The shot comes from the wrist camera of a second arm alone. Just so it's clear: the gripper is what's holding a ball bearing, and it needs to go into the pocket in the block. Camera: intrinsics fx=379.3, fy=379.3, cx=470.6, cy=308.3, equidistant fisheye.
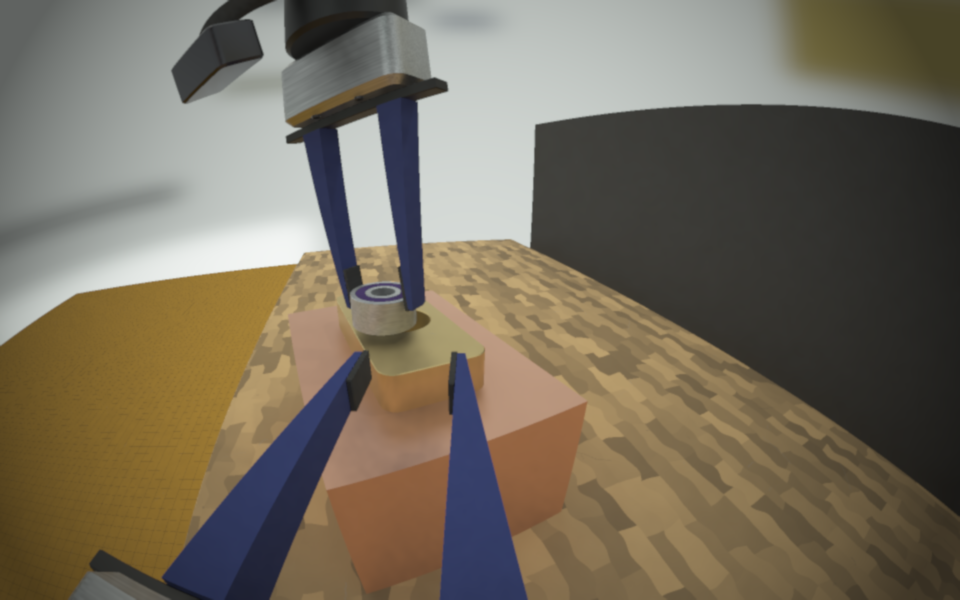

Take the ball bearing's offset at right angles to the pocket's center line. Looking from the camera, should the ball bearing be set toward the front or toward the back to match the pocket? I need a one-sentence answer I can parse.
It should be set toward the back.
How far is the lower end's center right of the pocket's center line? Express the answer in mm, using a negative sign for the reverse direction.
-9.7
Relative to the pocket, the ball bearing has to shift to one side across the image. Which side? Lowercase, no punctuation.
right
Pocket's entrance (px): [399, 319]
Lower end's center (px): [384, 321]
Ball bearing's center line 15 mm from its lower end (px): [383, 298]
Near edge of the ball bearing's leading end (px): [384, 335]
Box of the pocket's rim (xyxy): [369, 308, 430, 332]
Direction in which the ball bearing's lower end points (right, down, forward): [-0.04, 0.93, 0.38]
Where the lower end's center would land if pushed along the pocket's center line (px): [385, 328]
